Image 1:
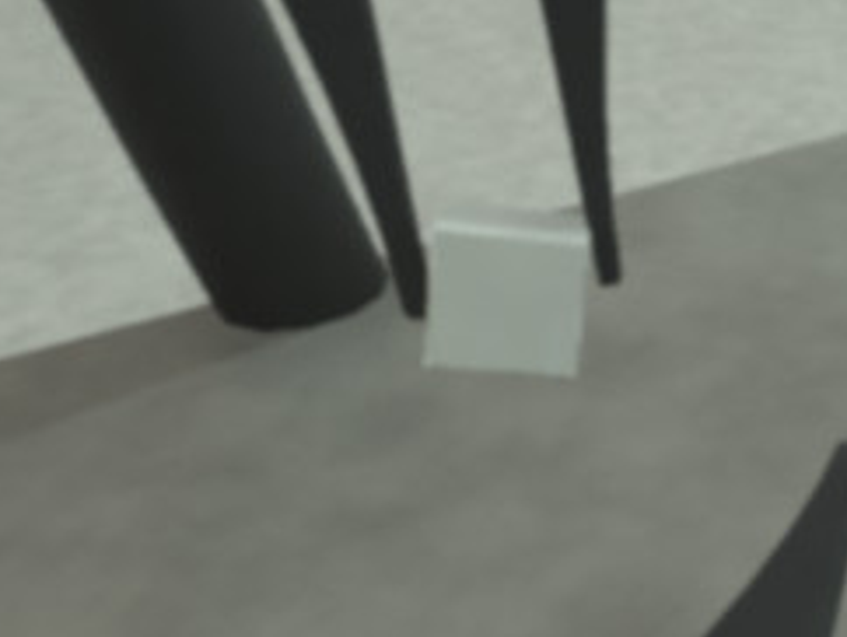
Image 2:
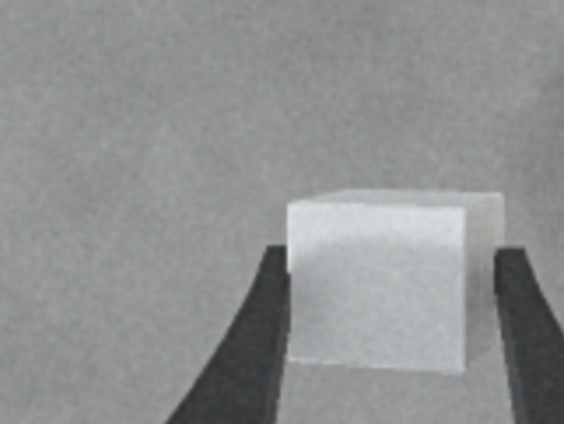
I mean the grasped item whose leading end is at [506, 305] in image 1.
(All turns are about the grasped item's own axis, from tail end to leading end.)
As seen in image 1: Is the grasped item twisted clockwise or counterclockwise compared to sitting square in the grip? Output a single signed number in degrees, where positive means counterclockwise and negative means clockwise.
-17
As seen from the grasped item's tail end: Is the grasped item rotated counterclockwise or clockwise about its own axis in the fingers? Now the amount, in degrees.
17° counterclockwise
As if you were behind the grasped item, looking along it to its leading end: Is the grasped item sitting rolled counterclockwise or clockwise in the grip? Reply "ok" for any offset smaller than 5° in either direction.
Counterclockwise
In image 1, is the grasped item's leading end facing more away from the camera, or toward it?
Toward
